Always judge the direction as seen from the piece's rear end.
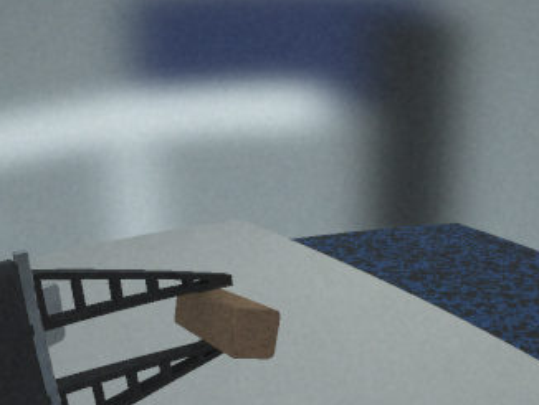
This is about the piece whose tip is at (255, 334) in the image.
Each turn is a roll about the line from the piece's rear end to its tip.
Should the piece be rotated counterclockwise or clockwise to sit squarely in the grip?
Clockwise
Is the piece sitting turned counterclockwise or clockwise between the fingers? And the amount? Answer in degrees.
Counterclockwise, 15.3 degrees
